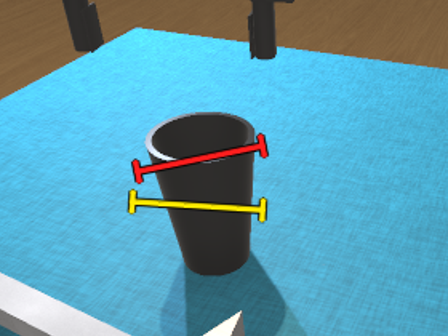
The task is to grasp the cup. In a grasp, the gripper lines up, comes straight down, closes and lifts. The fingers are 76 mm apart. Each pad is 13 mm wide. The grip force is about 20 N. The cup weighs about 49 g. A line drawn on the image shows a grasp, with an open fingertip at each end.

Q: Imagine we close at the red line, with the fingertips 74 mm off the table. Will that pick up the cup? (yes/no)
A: yes
